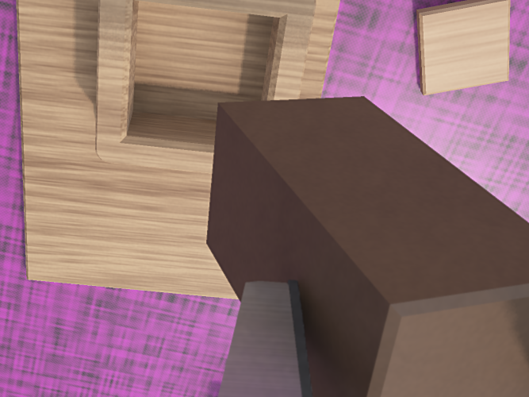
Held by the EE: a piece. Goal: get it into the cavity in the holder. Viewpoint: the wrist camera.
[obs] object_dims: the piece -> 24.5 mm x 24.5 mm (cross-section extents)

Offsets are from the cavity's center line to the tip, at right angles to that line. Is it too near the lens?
No

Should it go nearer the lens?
Yes

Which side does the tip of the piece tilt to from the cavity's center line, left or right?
Left

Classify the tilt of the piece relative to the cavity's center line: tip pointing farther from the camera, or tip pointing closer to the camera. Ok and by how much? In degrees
1° closer
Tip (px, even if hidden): (281, 168)
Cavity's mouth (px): (199, 81)
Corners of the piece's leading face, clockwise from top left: (221, 105), (355, 99), (332, 222), (210, 235)
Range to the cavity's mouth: 15.2 cm
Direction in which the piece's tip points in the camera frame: [-0.33, -0.52, 0.79]
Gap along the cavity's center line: 3.6 cm
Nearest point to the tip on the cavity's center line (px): (192, 161)
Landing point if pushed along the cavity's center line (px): (270, 87)
